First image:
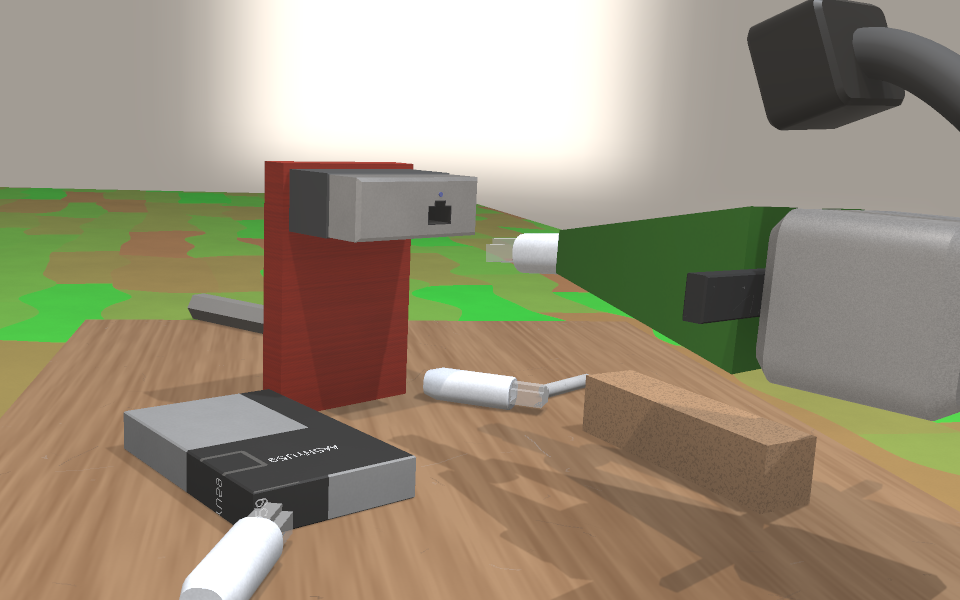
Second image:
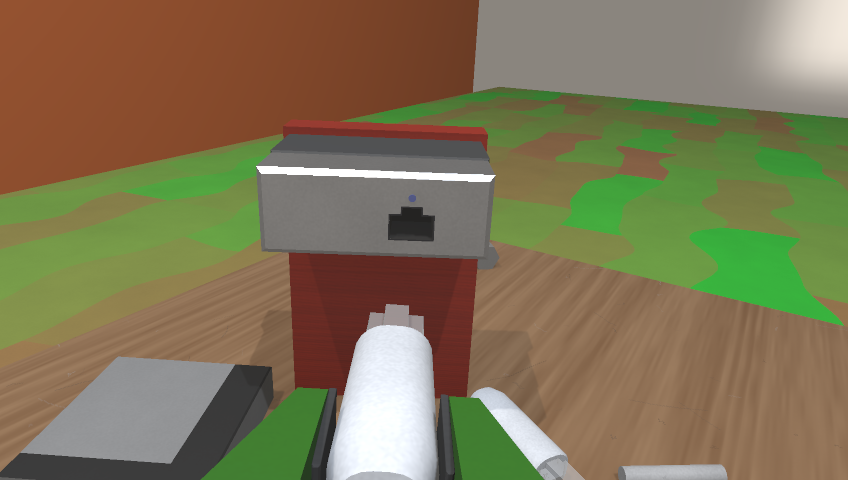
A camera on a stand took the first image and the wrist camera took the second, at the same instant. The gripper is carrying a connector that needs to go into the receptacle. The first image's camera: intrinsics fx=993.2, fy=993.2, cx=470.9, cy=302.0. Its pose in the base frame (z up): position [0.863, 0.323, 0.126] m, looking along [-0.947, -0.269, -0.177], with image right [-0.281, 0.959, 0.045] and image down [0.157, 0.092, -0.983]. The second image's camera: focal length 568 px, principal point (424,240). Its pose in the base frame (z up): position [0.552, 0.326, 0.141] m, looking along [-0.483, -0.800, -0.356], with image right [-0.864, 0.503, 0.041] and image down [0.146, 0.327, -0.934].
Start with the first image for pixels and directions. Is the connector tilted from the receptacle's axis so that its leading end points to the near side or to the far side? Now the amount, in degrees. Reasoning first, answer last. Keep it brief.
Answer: If it were straight, the connector would be seen about 46° from end-on
It's seen about 45° from end-on
Its tail end leans 46 - 45 = 1° to the near side, so its leading end points to the far side
Answer: Far side, 1 degree
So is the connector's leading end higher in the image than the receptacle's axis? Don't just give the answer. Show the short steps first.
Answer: Leading end at (496,252), receptacle at (439,215)
Gap along the axis ≈ 35.6 mm
Pushed straight in, it lands at (434,241)
Its miss has a component of 27.3 px toward the bottom of the picture
Scale that way ≈ 2.48 px/mm
Offset = 27.3 / 2.48 = 11.0 mm
Answer: No
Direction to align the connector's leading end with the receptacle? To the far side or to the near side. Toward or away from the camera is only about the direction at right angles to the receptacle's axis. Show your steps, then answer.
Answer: The first image: leading end at (496,252), receptacle at (439,215)
The second image: leading end at (395,327), receptacle at (411,227)
Let g be the gap along the axis, d the offset away from the first image's camera, and s the offset downward in the first image
s ≈ 11.0 mm
In the first image it looks 23.3 mm out along the axis: 0.68 g + 0.74 d - 0.01 s = 23.3
In the second image it looks -2.4 mm across the axis (right is positive): 0.99 d - 0.15 s = -2.4
Solving: g = 35.3 mm, d = -0.8 mm
Answer: Far side
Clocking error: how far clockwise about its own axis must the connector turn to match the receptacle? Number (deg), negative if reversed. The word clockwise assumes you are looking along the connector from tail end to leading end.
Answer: -2
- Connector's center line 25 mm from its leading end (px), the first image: (545,253)
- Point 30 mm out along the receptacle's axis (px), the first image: (492,222)
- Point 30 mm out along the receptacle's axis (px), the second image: (409,273)
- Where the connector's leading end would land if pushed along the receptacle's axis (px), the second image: (400,263)
